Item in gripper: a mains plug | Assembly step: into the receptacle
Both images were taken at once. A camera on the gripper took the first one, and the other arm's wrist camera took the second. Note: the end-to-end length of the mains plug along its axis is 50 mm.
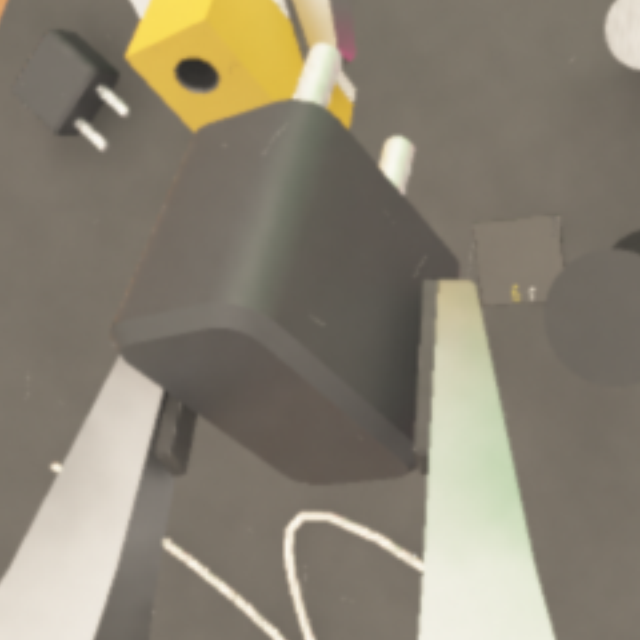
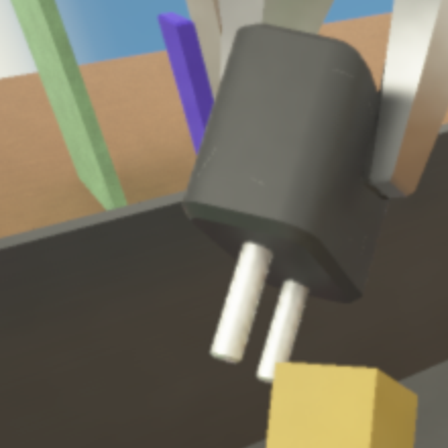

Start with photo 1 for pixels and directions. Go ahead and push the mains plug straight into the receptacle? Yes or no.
No. Tilt the mains plug's tail end 5° right and 9° to the near side, pivoting on its tip. Shift the mains plug 16.7 mm left and 10.1 mm to the far side. Then guide it straight in.
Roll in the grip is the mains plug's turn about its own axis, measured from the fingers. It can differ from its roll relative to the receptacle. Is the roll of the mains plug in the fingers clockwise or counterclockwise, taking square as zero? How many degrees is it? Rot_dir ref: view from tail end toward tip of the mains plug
26° counterclockwise
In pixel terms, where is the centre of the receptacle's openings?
(238, 123)
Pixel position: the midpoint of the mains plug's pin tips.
(365, 101)
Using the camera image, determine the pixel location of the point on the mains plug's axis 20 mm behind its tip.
(333, 210)
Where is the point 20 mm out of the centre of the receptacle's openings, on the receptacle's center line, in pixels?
(211, 220)
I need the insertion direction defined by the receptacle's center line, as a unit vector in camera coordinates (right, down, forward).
[0.01, -0.72, 0.70]
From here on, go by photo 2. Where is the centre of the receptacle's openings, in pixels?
(356, 381)
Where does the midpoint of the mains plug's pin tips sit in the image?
(248, 371)
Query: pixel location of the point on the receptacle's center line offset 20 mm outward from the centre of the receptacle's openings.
(368, 256)
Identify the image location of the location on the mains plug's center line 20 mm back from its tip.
(282, 256)
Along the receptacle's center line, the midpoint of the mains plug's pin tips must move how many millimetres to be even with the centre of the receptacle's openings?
0.9 mm
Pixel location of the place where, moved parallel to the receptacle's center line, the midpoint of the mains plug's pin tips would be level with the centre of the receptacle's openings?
(248, 376)
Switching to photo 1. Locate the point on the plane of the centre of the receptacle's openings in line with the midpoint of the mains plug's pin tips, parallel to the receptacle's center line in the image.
(365, 97)
